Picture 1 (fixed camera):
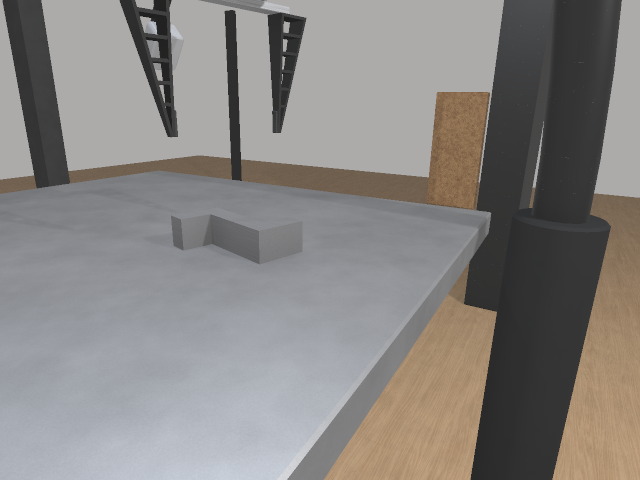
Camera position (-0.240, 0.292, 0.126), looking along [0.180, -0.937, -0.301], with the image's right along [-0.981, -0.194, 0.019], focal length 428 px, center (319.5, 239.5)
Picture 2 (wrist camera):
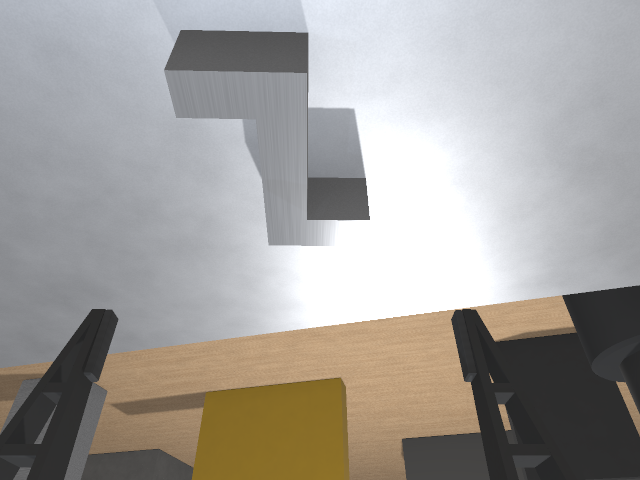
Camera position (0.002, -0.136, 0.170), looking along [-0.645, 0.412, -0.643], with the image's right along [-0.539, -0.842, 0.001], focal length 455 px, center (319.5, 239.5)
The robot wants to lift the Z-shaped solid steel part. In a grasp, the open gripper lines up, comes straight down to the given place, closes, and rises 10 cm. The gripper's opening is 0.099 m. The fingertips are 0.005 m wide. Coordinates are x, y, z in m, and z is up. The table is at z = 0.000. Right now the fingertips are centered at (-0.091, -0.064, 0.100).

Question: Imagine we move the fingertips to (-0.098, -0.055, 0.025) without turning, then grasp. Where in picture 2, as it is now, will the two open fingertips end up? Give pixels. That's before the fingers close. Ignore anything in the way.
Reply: (166, 170) and (403, 170)

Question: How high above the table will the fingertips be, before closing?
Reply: 0.025 m

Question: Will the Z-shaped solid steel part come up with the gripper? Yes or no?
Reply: Yes
